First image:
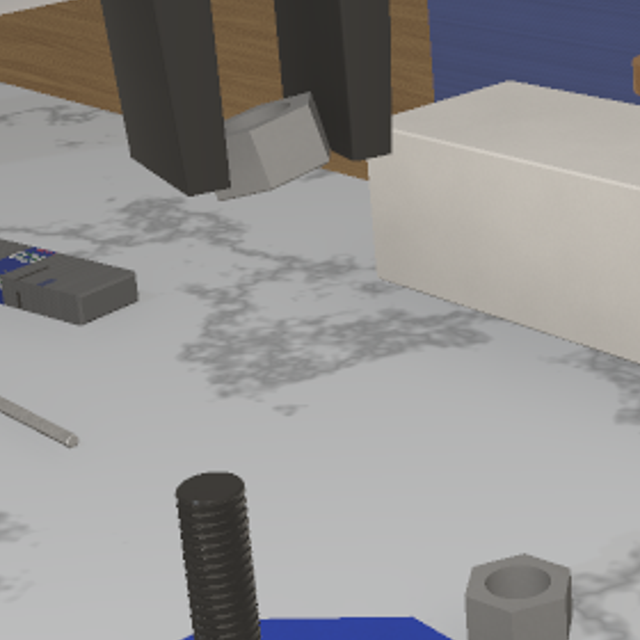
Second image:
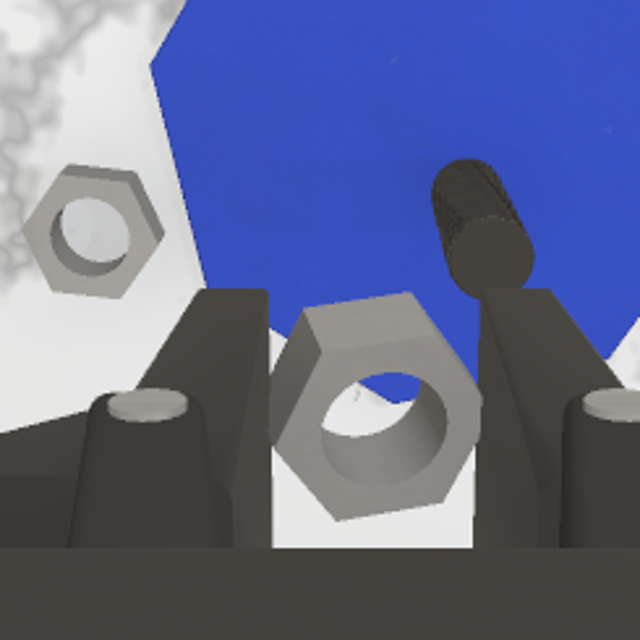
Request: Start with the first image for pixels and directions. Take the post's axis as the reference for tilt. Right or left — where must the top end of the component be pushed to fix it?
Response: It must be pushed to the right.
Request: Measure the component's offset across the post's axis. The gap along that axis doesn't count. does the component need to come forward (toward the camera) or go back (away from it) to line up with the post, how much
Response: forward, 5.7 mm
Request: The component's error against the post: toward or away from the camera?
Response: Away
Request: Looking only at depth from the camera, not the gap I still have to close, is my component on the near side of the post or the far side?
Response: It's on the far side.
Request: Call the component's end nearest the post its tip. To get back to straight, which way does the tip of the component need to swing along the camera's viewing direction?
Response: Away from the camera
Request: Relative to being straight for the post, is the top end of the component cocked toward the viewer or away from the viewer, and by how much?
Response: Away from the viewer, 6°
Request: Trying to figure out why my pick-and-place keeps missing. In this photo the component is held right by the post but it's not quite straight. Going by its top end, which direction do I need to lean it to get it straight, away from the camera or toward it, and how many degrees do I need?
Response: Toward the camera, 6°
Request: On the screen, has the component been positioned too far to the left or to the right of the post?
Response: It has been positioned too far to the right.
